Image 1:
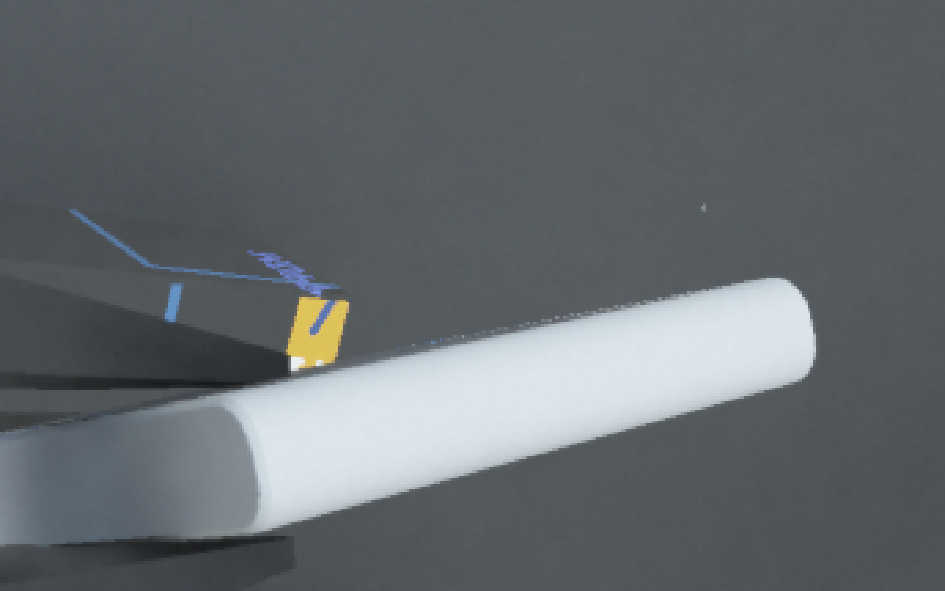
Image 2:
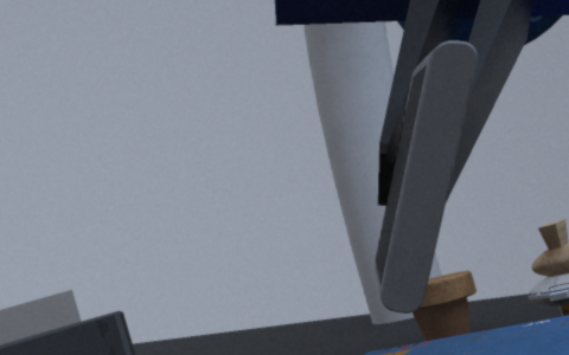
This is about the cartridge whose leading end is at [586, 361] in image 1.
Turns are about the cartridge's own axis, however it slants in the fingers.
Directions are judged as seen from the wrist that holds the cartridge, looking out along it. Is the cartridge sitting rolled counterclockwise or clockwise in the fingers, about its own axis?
counterclockwise

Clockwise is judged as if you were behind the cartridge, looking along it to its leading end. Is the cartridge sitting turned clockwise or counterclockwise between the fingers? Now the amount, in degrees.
4.1 degrees counterclockwise

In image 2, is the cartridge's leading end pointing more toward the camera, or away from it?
toward
